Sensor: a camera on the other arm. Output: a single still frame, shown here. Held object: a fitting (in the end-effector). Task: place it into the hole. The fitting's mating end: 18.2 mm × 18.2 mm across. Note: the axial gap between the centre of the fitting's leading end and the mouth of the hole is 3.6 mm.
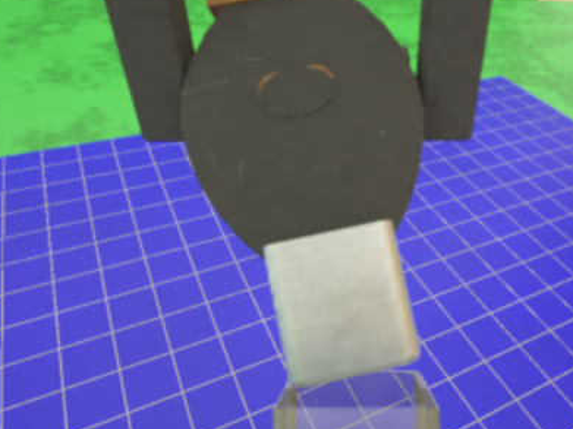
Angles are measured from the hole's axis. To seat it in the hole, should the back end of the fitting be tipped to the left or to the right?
right
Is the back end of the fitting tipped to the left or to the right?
left
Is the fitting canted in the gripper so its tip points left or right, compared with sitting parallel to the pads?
Right
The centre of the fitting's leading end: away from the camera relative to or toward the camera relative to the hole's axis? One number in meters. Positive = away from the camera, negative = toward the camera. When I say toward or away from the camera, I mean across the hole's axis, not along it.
0.0000
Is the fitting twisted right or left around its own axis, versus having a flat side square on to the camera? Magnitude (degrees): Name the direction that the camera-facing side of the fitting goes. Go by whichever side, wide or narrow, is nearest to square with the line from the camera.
Left, 2°
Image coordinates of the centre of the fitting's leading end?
(356, 361)
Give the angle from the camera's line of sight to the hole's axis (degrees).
76°
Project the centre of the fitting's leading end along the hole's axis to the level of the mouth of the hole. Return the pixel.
(356, 387)
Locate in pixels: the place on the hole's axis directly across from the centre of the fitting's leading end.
(356, 362)
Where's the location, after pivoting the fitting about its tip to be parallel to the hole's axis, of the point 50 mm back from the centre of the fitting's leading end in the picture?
(355, 36)
